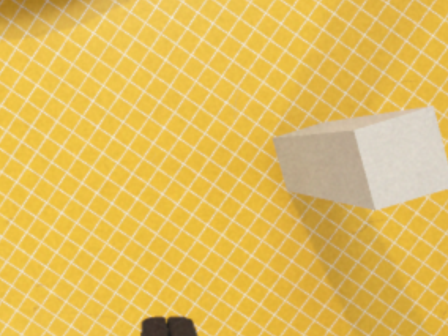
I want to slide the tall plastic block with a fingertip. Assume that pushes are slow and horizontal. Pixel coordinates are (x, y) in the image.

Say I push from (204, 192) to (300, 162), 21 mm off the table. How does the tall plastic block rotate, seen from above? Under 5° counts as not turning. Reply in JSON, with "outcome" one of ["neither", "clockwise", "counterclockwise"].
{"outcome": "neither"}

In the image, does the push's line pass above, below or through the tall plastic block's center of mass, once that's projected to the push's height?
Through it
